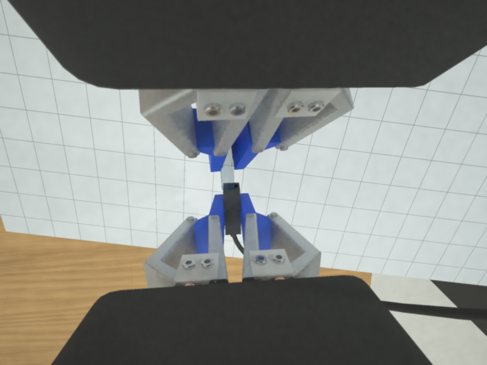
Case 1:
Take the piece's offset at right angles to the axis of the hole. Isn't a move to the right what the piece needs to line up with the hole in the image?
Yes

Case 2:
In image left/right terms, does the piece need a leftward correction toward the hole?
No

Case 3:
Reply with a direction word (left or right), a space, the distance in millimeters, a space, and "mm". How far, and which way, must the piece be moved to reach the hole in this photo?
right 2.5 mm

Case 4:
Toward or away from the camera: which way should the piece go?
Away from the camera

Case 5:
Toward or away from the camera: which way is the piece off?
Toward the camera

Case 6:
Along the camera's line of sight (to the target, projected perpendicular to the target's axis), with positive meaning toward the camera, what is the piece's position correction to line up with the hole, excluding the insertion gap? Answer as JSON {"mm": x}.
{"mm": -5.1}
